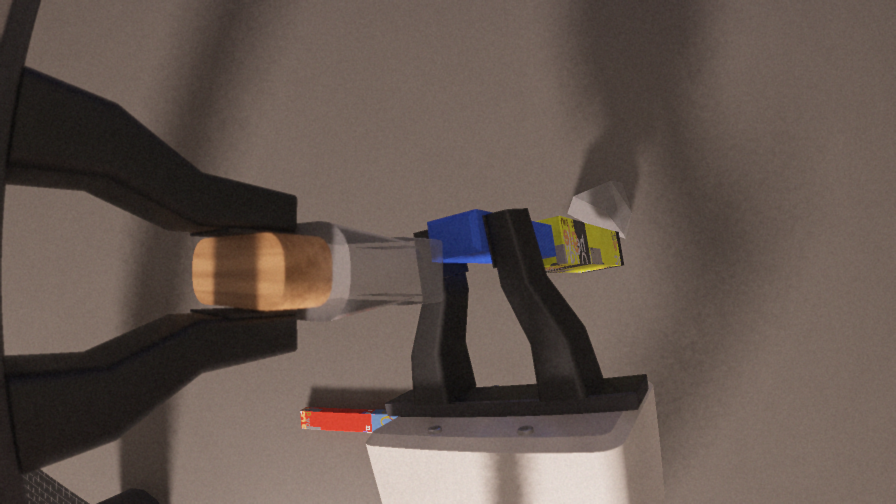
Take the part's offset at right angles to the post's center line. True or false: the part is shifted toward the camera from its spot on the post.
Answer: False
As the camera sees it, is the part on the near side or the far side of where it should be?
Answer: the far side
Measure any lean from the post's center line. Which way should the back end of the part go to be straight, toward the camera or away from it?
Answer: Away from the camera, by 2°.
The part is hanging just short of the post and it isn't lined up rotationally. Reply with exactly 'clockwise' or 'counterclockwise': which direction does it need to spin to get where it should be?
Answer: counterclockwise
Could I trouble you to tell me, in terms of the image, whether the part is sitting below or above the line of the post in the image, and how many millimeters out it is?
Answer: Below, 12.0 mm
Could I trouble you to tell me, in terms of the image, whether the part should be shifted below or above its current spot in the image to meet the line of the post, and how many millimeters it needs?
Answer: Above, 12.0 mm
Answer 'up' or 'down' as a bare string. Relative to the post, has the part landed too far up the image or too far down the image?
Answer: down
